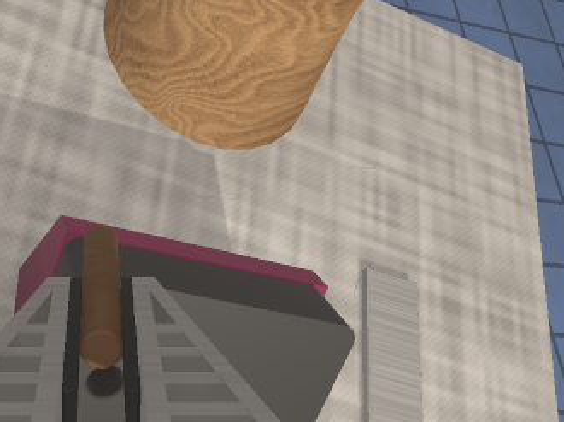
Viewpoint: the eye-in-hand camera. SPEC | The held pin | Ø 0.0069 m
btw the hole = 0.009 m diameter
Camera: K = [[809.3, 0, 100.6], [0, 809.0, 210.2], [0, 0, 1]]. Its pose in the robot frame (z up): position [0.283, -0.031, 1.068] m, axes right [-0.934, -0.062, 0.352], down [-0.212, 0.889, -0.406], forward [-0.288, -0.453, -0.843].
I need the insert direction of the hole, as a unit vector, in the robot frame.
[0.00, -0.75, -0.66]
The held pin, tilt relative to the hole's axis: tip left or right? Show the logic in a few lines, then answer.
Tip at x=101, y=239
30 mm back along its center line: x=101, y=303
If it were straight, that would be at x=132, y=313
The difference has a component of 26.2 px left
At about 5.66 px/mm, that's 26.2 / 5.66 = 4.6 mm
Its tail end leans asin(4.6 / 30) = 9° that way, so its tip points right
=> right
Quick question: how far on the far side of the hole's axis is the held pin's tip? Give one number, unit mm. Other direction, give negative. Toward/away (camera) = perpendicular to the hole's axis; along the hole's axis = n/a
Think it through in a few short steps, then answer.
Tip at x=101, y=239, hole at x=105, y=382
Gap along the axis ≈ 3.8 mm
Pushed straight in, it lands at x=97, y=231
Its miss has a component of 143.9 px closer to the camera
Scale that way ≈ 3.75 px/mm
Offset = 143.9 / 3.75 = 38.4 mm
=> -38.4
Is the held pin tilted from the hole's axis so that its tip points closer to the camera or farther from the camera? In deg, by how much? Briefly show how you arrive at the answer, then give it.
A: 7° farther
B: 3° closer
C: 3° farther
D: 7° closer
Tip at x=101, y=239
30 mm back along its center line: x=101, y=303
If it were straight, that would be at x=132, y=313
The difference has a component of 18.0 px closer to the camera
At about 4.77 px/mm, that's 18.0 / 4.77 = 3.8 mm
Its tail end leans asin(3.8 / 30) = 7° that way, so its tip points farther from the camera
=> A
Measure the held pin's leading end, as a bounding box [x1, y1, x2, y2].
[87, 226, 114, 252]
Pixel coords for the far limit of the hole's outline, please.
x=110, y=396
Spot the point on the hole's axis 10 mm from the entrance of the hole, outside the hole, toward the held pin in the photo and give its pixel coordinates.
x=114, y=408
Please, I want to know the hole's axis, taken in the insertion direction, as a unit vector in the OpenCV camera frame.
[-0.18, -0.40, 0.90]
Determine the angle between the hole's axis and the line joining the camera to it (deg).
38
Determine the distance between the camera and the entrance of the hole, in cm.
19.5 cm
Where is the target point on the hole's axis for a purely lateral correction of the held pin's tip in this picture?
x=108, y=392
